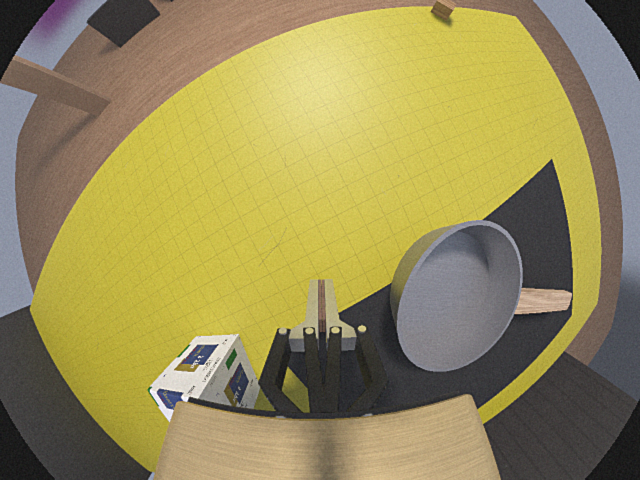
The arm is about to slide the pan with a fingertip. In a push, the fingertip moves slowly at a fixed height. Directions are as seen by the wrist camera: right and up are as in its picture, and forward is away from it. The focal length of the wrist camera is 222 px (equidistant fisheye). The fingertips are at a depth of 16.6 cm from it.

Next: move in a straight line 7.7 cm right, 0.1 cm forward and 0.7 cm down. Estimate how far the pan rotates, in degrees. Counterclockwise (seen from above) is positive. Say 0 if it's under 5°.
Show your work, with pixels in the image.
The push goes from [321, 286] to [415, 291].
In the image, it goes mostly right.
The center of mass is at [466, 294]. Projected to the push's height, it's at [461, 291].
The push's line passes through the center of mass.
Pushing right, through the center of mass, slides it with almost no turn.
Answer: 0

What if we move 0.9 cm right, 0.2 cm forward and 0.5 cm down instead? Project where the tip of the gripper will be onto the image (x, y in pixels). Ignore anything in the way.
[333, 292]

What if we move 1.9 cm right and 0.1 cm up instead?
[345, 284]
